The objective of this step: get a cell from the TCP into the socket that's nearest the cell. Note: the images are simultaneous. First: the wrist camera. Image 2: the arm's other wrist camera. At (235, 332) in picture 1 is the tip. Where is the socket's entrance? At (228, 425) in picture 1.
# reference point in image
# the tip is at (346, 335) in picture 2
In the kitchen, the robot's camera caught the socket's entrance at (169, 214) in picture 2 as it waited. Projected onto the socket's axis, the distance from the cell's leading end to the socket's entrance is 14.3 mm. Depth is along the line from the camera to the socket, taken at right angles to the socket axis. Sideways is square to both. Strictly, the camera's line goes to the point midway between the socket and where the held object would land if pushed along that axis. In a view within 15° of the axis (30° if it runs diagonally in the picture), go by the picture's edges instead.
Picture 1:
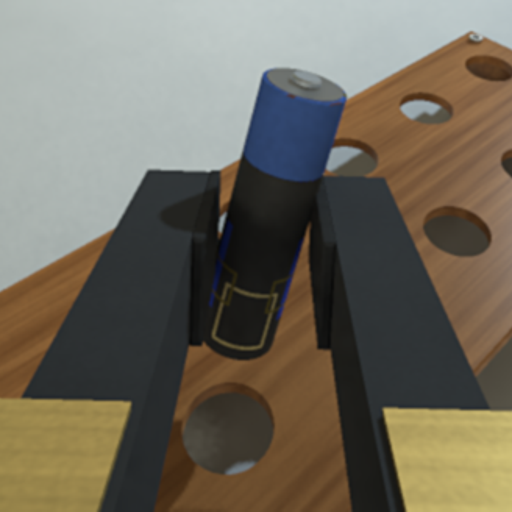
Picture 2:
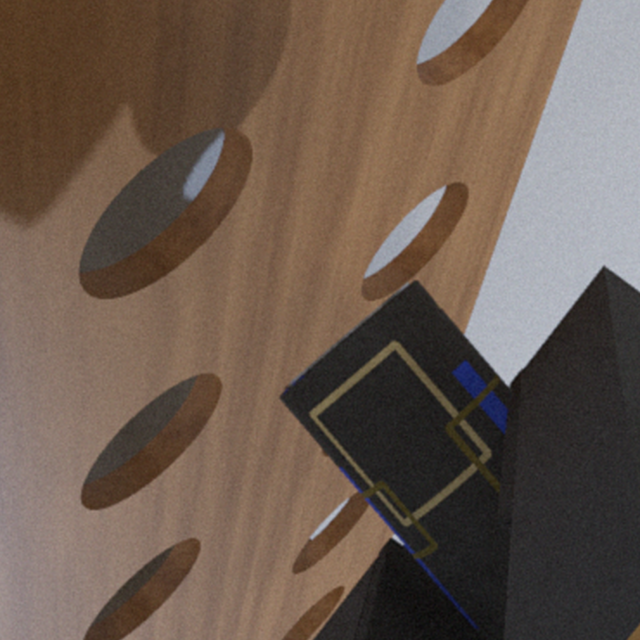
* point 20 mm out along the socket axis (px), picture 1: (228, 357)
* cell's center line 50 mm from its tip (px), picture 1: (305, 83)
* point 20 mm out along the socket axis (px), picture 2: (352, 384)
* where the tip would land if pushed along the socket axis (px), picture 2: (224, 223)
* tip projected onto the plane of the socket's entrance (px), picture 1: (234, 379)
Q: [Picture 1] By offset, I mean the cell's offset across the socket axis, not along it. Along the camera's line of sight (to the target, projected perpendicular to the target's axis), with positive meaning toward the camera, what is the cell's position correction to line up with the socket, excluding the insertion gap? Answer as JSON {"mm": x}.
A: {"mm": 8.9}
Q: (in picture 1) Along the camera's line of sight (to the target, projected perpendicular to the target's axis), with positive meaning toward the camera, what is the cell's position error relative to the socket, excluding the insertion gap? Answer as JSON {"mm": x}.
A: {"mm": -8.9}
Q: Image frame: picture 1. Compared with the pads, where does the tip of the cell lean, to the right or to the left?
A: left
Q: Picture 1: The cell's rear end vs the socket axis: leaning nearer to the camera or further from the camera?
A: further
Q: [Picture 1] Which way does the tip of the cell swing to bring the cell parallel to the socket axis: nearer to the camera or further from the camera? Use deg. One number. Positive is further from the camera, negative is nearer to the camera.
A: 13
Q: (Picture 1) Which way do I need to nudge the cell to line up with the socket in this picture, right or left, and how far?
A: Left, 1.2 mm
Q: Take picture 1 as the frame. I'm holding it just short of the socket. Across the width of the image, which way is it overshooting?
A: To the right.
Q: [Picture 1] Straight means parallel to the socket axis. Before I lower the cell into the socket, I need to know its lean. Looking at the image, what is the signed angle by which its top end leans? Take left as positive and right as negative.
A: -13°
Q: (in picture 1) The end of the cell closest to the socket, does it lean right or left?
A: It leans left.
